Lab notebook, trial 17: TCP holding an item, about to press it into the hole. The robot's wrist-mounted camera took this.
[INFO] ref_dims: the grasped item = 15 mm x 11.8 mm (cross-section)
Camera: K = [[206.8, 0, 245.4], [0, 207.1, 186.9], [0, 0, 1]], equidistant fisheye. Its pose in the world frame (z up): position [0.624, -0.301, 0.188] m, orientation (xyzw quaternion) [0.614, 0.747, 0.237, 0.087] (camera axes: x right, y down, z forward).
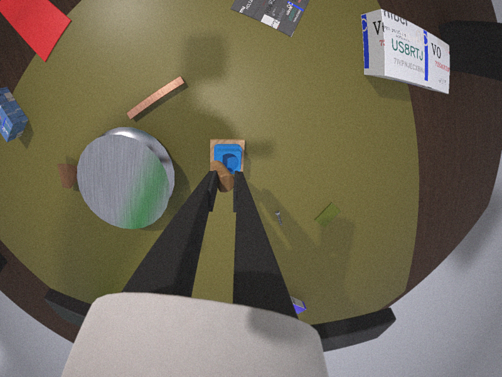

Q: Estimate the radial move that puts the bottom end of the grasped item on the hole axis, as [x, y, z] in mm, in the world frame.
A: [-3.2, 11.6, 0.0]
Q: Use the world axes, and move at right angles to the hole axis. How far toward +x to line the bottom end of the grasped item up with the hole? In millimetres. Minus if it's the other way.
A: -3.2
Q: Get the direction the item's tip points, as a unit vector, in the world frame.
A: [0.03, -0.23, -0.97]
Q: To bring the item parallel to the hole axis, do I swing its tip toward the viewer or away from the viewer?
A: Away
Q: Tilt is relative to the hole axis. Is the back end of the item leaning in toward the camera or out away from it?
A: away
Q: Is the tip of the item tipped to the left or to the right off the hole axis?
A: Left
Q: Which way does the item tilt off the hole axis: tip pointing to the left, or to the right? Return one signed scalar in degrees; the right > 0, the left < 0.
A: -13
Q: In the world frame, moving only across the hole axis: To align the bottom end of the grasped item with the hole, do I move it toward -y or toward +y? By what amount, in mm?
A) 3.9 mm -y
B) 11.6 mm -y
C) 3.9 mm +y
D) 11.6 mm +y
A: D
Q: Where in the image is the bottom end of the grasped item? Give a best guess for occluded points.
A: x=215, y=168
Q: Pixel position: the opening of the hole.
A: x=228, y=163
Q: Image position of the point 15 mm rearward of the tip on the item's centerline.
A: x=220, y=175
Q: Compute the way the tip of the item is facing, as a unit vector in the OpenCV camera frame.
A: [-0.39, -0.45, 0.80]
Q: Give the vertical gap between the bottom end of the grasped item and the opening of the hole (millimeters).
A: 9.2
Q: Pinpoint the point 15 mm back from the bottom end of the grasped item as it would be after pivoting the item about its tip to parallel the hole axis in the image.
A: x=215, y=175
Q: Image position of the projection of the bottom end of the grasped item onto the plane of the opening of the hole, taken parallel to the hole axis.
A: x=214, y=164
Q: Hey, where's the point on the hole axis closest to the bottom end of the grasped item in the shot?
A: x=229, y=166
